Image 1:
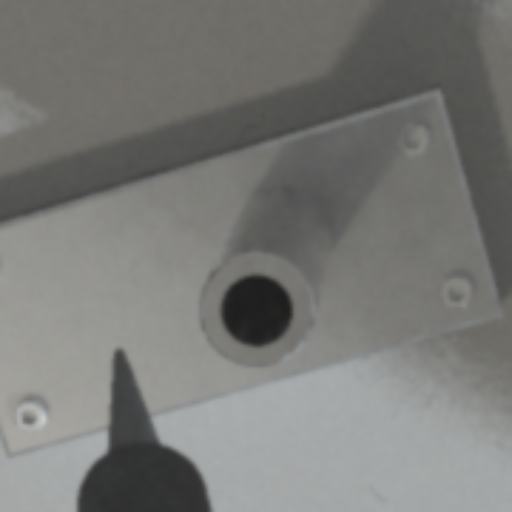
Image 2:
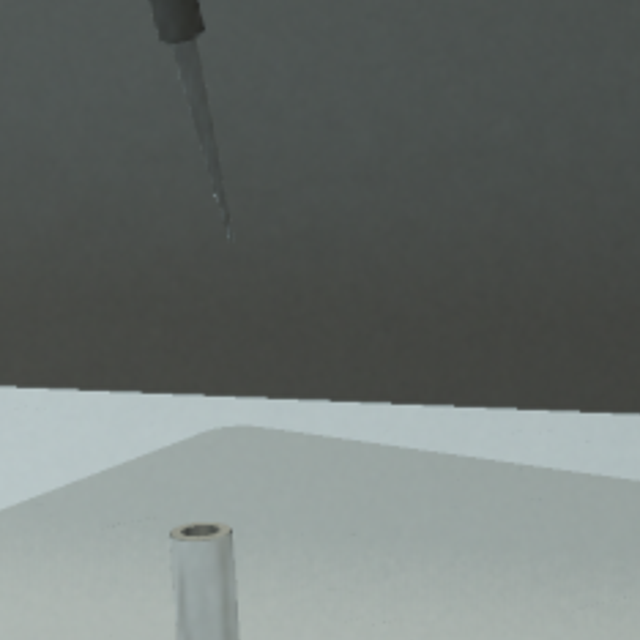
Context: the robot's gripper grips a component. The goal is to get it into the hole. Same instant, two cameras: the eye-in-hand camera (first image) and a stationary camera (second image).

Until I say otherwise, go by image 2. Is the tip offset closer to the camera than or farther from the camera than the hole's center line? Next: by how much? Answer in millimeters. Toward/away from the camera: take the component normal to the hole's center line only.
Closer, 3.7 mm
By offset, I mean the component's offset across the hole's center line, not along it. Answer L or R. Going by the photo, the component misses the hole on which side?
R
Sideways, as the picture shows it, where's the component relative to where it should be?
Too far right
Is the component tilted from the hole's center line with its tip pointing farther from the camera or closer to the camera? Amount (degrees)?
Farther, 1 deg
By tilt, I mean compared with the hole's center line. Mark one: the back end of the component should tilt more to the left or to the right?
right
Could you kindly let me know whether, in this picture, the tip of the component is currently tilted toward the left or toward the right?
The tip is tilted toward the right.
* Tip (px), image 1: [119, 354]
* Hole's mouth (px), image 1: [256, 310]
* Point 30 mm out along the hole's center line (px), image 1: [237, 363]
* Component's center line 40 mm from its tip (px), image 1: [140, 488]
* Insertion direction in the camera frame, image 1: [0.10, -0.29, 0.95]
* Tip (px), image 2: [231, 241]
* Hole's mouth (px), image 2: [200, 530]
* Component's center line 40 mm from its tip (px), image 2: [186, 54]
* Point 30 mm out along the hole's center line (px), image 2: [191, 396]
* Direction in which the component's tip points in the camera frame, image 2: [0.22, 0.92, 0.31]
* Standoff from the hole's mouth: 63.7 mm
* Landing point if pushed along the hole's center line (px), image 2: [250, 532]
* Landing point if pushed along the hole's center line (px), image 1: [186, 244]
